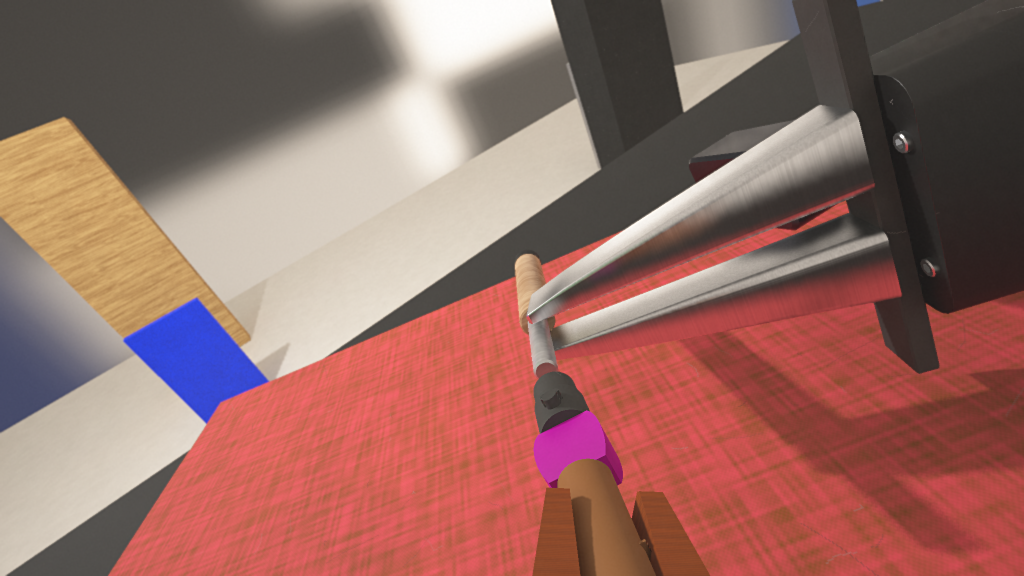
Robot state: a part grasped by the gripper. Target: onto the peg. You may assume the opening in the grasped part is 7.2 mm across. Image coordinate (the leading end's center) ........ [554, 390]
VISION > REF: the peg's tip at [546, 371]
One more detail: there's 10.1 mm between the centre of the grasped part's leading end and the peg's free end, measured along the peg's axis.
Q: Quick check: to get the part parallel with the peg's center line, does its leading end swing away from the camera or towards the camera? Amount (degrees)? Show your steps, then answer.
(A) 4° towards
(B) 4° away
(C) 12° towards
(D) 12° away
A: If it were straight, the part would be seen about 34° from end-on
It's seen about 30° from end-on
Its rear end leans 34 - 30 = 4° towards the camera, so its leading end points away from the camera
So: A
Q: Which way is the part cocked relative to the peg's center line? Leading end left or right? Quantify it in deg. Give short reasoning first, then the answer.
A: Leading end at [554, 390]
50 mm back along its center line: [607, 549]
If it were straight, that would be at [589, 574]
The difference has a component of 22.2 px right
At about 6.54 px/mm, that's 22.2 / 6.54 = 3.4 mm
Its rear end leans asin(3.4 / 50) = 4° that way, so its leading end points left
So: left, 4°
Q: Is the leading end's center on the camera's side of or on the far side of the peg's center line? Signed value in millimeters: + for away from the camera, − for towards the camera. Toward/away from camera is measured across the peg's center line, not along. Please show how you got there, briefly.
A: Leading end at [554, 390], peg at [546, 371]
Gap along the axis ≈ 10.1 mm
Pushed straight on, it lands at [550, 370]
Its miss has a component of 0.9 px towards the camera
Scale that way ≈ 3.1 px/mm
Offset = 0.9 / 3.1 = 0.3 mm
So: -0.3
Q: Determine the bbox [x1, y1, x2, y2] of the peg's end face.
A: [535, 362, 556, 380]
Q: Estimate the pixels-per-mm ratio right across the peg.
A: 3.6
